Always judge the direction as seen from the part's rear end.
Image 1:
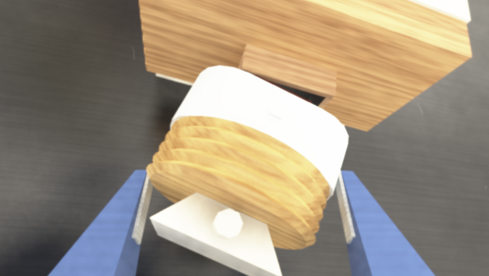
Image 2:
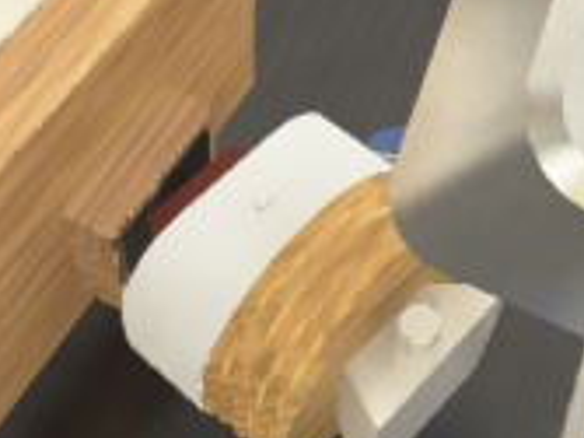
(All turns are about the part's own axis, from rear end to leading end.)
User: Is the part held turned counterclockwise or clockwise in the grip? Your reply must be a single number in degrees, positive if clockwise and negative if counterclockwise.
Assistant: 12.4
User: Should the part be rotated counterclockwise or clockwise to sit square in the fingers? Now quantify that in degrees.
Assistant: counterclockwise, 12.4°
